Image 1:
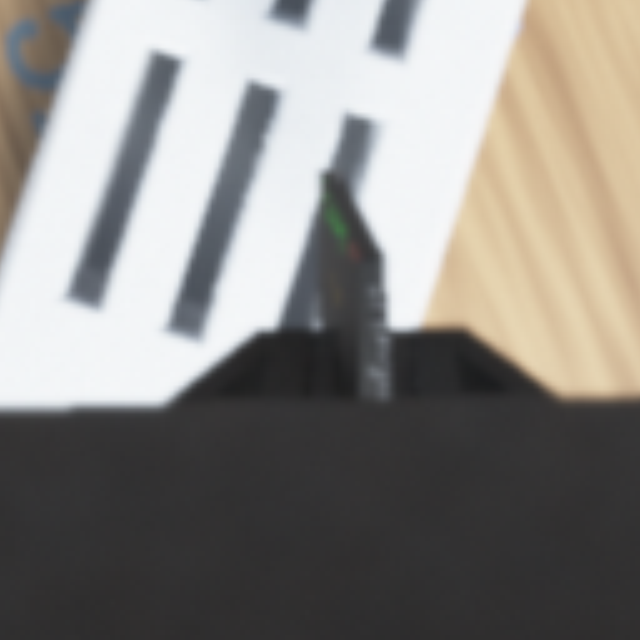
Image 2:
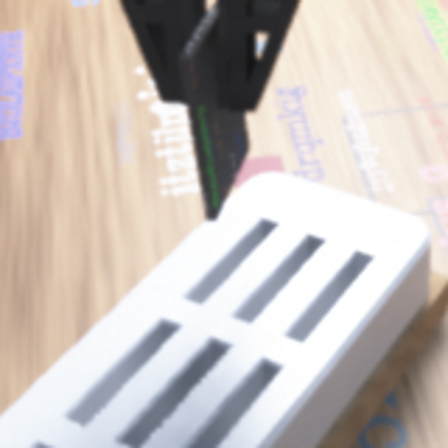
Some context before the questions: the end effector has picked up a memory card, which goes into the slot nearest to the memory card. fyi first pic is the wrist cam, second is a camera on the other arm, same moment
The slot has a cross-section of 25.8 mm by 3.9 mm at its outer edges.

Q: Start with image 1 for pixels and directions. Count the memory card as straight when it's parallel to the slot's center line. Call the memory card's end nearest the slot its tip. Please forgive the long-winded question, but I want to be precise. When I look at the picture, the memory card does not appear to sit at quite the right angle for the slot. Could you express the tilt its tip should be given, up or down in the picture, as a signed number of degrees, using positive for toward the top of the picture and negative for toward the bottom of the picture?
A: -2°

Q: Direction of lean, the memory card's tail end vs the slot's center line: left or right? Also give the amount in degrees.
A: Right, 5°

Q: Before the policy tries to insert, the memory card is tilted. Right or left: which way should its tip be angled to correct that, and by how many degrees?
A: Right, 5 degrees

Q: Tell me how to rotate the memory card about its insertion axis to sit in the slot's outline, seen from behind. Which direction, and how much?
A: Clockwise, 19 degrees

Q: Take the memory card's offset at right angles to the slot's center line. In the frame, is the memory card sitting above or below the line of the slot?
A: Below
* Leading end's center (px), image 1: (329, 302)
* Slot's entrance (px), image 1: (323, 239)
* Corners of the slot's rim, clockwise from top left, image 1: (345, 109), (382, 121), (301, 371), (263, 359)
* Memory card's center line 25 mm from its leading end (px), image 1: (364, 394)
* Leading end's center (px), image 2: (229, 184)
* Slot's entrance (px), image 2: (232, 259)
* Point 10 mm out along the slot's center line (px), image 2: (230, 215)
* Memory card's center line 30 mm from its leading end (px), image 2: (206, 36)
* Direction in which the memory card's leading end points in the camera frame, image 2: [0.08, 0.89, 0.45]
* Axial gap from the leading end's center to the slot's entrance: 15 mm
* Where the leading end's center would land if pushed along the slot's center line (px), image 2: (233, 250)
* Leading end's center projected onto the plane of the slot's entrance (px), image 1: (328, 264)

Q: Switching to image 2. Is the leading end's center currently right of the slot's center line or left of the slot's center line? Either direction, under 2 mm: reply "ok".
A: ok
